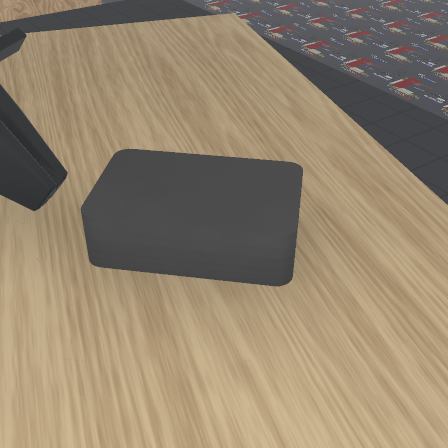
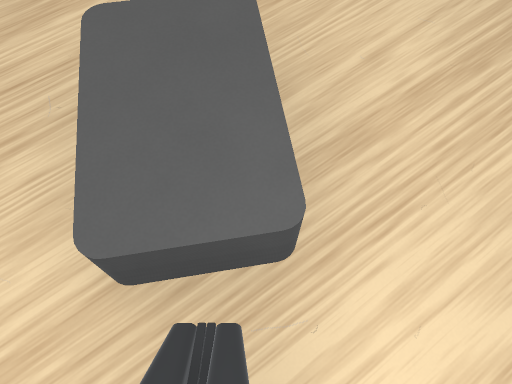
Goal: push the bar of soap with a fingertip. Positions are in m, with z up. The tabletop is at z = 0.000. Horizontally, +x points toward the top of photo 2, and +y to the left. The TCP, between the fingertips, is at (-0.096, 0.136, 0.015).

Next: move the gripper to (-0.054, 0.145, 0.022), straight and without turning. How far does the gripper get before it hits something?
About 0.017 m

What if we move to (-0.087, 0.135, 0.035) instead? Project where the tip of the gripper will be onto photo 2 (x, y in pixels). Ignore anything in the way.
(207, 283)
